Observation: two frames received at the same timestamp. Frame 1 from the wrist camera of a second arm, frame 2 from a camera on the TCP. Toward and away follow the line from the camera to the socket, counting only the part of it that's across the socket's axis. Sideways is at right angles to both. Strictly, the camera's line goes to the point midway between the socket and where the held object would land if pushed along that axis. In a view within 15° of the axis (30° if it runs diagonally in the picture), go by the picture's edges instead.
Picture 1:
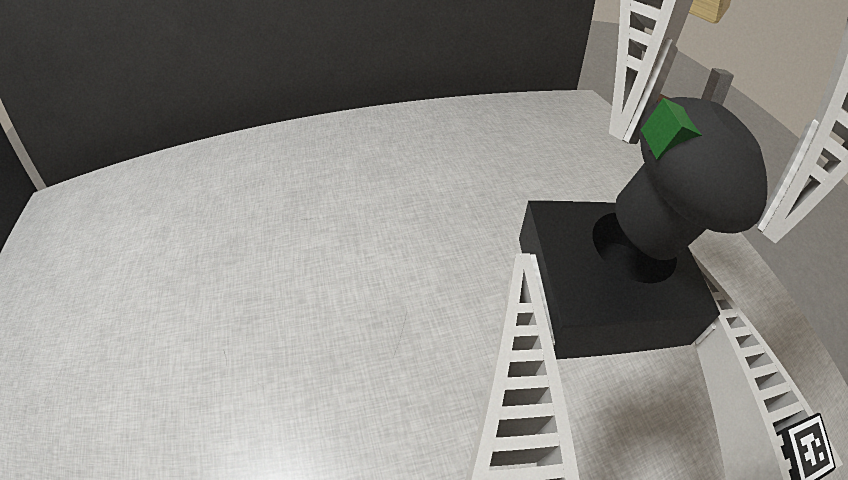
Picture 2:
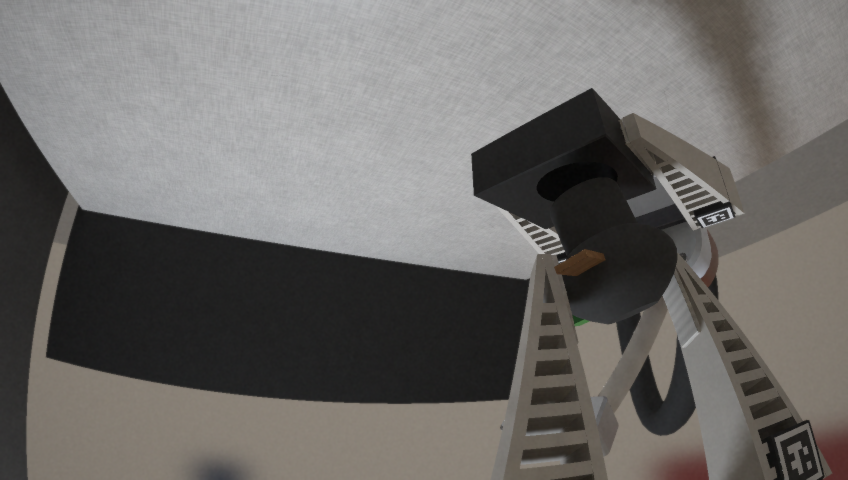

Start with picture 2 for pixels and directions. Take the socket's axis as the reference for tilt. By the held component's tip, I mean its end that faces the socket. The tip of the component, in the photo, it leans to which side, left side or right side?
left

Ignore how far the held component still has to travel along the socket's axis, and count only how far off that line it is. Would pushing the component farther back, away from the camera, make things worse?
No

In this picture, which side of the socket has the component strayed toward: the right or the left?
It has strayed toward the right.

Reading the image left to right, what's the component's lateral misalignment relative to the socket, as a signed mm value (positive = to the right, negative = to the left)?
+0.9 mm
